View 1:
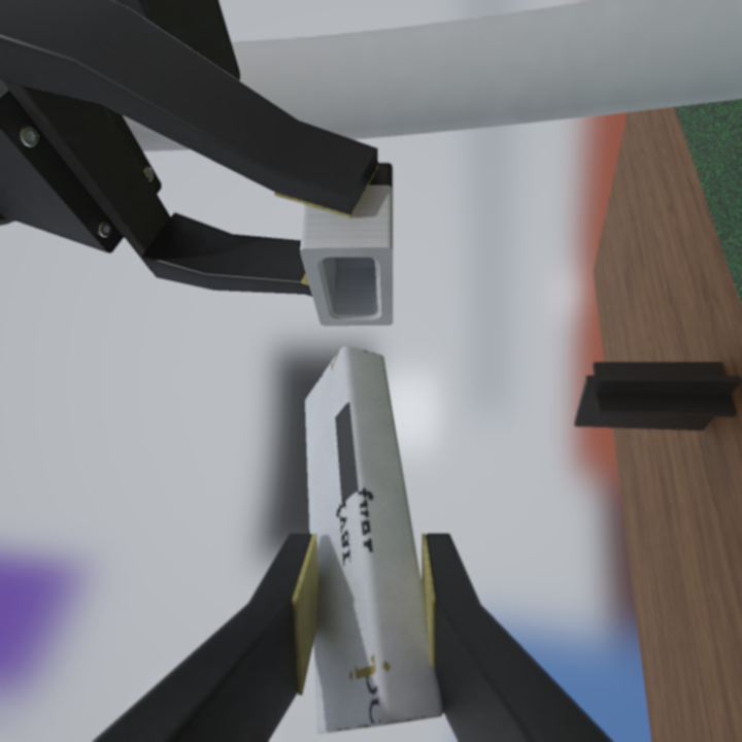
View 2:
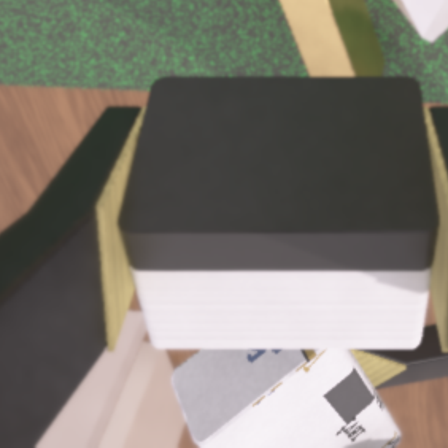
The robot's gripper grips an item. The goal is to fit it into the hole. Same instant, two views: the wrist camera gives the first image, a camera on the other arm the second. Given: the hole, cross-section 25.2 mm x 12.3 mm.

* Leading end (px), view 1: (342, 379)
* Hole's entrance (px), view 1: (352, 291)
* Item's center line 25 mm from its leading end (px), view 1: (351, 472)
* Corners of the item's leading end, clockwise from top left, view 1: (344, 344), (384, 355), (342, 408), (305, 401)
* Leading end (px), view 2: (252, 355)
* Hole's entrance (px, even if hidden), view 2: (288, 265)
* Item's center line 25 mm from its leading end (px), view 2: (293, 398)
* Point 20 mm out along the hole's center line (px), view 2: (291, 336)
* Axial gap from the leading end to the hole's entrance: 21 mm
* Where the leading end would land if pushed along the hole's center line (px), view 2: (243, 280)
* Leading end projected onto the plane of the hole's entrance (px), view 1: (346, 304)

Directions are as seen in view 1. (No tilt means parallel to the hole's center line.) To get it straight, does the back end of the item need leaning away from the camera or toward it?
Away from the camera

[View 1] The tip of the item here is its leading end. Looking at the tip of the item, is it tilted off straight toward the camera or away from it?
Away

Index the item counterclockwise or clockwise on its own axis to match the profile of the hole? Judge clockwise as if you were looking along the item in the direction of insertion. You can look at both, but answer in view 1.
Counterclockwise

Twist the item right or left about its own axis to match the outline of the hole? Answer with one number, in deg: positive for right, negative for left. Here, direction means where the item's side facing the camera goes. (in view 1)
-31

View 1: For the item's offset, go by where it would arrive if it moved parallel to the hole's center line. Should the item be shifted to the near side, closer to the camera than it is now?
Yes

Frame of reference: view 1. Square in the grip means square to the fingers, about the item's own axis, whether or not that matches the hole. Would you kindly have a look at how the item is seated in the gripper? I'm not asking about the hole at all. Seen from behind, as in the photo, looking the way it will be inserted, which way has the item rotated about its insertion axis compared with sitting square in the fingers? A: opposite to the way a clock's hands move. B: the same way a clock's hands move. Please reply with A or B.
B

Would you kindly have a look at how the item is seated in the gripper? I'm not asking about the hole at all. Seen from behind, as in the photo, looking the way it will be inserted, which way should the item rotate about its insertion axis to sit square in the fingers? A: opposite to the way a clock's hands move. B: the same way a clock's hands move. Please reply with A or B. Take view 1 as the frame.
A

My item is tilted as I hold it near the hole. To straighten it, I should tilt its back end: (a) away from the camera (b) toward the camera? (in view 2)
b

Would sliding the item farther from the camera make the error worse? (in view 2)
No
